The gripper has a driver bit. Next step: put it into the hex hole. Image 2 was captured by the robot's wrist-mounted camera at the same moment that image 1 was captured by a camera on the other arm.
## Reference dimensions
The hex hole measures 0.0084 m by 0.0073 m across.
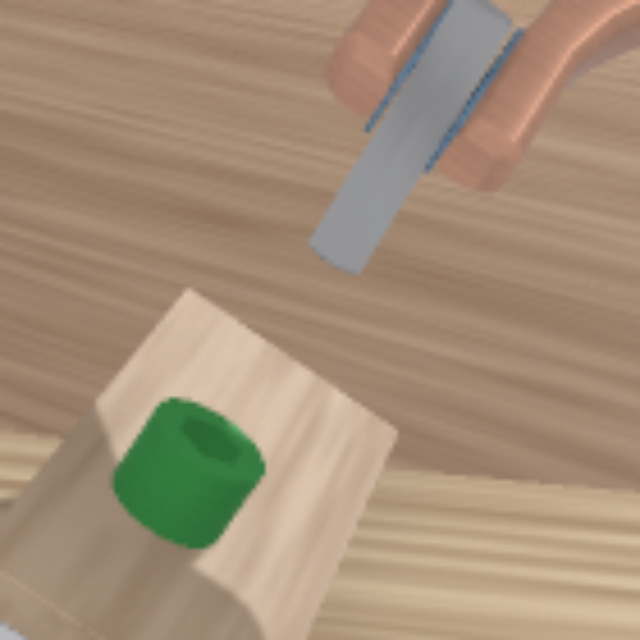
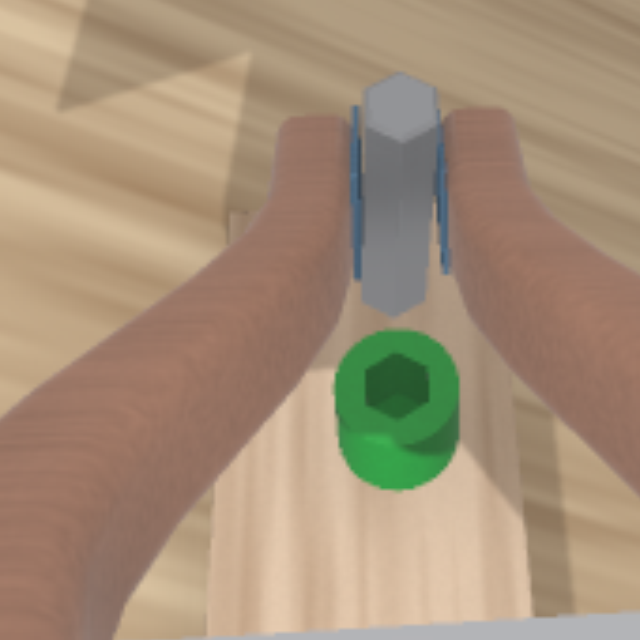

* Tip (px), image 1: (334, 258)
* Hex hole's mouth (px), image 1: (210, 440)
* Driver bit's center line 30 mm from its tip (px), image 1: (478, 22)
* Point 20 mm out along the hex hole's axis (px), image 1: (303, 304)
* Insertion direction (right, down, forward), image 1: [-0.54, 0.73, 0.42]
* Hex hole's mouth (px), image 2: (396, 385)
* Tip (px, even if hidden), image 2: (392, 286)
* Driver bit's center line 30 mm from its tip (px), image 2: (401, 116)
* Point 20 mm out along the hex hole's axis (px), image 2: (392, 285)
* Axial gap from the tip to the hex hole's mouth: 2.52 cm
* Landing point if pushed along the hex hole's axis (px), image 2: (398, 413)
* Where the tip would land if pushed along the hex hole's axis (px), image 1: (217, 429)
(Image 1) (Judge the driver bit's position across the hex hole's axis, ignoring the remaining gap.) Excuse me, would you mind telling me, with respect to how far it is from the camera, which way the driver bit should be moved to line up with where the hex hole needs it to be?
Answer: Nearer the camera
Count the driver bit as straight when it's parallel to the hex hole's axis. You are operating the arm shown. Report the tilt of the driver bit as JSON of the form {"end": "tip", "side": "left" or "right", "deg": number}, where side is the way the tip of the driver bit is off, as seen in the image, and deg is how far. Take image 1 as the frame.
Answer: {"end": "tip", "side": "right", "deg": 3}
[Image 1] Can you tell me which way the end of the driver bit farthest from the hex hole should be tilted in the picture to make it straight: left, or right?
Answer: Right
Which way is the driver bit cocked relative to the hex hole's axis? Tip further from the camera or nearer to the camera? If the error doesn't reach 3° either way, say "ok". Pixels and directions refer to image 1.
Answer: Nearer
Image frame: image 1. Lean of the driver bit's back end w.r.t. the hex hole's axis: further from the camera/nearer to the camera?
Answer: Further
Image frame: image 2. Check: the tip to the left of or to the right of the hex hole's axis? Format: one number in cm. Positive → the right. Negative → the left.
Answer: 0.00
